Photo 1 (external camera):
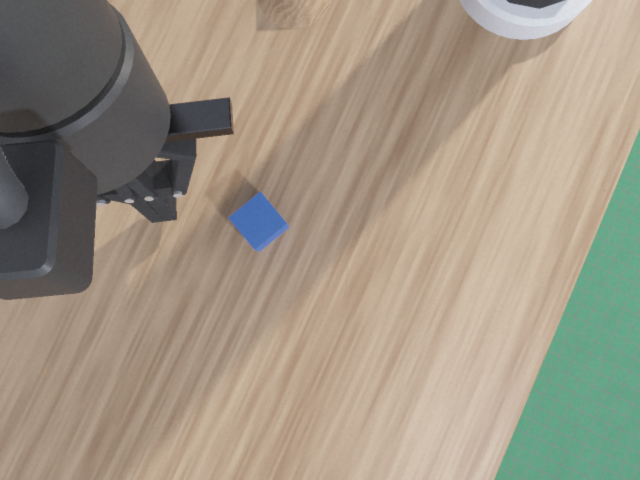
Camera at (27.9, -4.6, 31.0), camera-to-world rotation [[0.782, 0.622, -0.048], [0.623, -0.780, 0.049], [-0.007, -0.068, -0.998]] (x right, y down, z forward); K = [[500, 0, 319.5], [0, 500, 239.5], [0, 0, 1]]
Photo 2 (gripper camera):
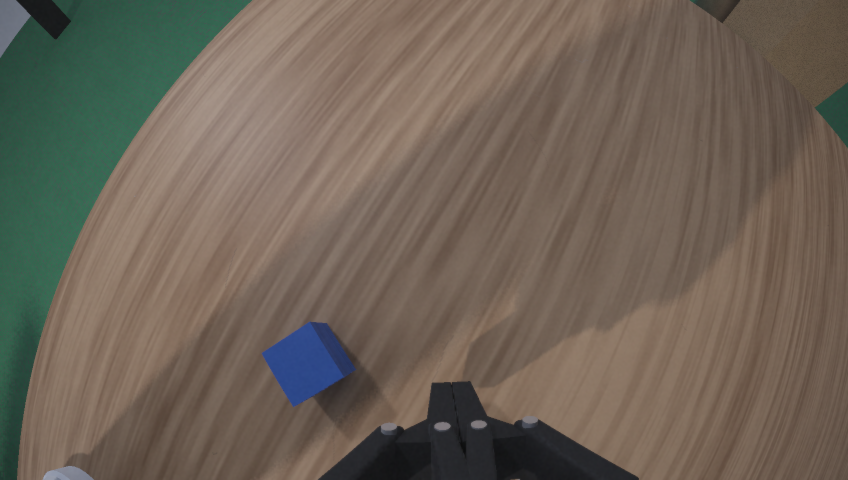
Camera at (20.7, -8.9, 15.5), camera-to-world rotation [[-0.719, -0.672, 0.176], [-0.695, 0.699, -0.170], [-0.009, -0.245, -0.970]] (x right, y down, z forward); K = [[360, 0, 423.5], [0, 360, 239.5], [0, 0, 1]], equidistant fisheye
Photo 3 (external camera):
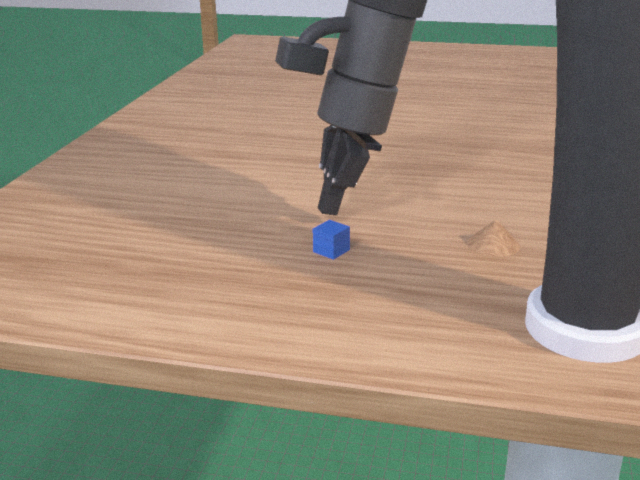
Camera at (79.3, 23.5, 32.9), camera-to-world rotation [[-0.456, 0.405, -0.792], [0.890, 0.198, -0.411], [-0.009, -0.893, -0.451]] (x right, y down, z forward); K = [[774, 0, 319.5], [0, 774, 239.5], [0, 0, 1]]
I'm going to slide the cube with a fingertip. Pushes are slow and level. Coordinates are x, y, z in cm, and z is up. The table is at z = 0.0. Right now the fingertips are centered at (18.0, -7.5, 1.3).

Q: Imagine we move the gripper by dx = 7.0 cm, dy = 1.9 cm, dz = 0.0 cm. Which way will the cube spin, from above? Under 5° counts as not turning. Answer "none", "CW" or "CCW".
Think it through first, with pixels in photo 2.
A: The push goes from (451, 400) to (295, 310).
In photo 2, it goes mostly left.
The center of mass is at (310, 362).
The push's line passes above the center of mass.
Pushing left, above the center of mass, turns it counterclockwise.
Answer: CCW

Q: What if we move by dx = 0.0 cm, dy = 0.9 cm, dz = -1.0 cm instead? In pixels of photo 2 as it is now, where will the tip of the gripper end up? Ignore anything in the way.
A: (433, 411)

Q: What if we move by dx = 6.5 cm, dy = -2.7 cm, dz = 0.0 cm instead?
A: (381, 240)
